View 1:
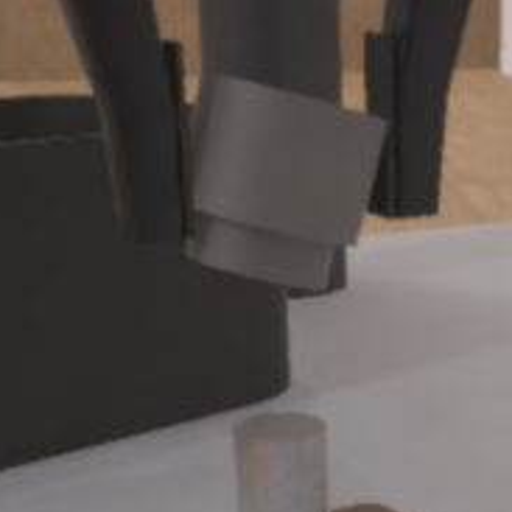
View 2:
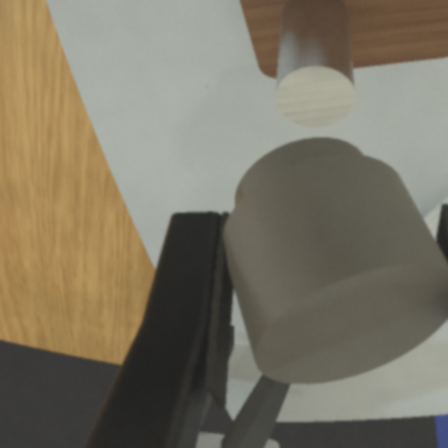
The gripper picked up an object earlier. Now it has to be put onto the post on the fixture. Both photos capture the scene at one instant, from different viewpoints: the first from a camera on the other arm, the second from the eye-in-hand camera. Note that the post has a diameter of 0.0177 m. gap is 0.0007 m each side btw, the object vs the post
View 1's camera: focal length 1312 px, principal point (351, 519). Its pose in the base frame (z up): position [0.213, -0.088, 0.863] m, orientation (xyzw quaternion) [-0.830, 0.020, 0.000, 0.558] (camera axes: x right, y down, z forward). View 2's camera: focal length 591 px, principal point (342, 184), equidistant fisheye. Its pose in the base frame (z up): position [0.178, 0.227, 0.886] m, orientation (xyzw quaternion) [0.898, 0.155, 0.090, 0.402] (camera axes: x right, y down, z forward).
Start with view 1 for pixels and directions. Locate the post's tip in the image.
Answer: (279, 426)

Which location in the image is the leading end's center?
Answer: (255, 271)

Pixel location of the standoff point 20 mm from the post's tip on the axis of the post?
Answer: (274, 321)

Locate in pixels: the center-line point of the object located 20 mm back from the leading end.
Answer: (280, 160)

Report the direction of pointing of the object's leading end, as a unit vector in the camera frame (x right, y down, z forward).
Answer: [-0.24, 0.94, 0.25]

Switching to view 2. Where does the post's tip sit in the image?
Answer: (315, 98)

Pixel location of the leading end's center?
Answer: (302, 189)

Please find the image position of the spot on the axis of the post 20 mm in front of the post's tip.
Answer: (316, 163)

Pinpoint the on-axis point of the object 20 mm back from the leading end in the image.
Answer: (337, 276)

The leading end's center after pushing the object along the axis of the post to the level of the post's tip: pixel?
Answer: (304, 88)

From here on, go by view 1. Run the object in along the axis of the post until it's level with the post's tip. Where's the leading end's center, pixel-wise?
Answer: (262, 424)

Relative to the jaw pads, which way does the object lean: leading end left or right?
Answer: left

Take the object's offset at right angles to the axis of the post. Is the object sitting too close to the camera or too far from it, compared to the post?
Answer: Too far

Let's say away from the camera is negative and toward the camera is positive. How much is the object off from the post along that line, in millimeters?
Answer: -1.8 mm

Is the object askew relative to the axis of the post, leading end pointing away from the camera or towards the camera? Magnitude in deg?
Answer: 6.0° towards

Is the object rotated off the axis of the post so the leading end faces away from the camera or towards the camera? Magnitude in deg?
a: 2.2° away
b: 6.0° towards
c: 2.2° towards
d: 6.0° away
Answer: b

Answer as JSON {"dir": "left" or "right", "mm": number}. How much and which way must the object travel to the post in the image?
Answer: {"dir": "right", "mm": 3.1}

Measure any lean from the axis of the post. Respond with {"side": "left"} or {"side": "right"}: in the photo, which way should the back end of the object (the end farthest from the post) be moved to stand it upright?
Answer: {"side": "left"}

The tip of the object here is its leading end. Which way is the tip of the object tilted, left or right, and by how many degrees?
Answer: Left, 15.8 degrees

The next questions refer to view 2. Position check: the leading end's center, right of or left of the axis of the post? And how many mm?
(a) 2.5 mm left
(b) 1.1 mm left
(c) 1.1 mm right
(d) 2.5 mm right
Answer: a

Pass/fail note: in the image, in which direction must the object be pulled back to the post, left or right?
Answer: Right
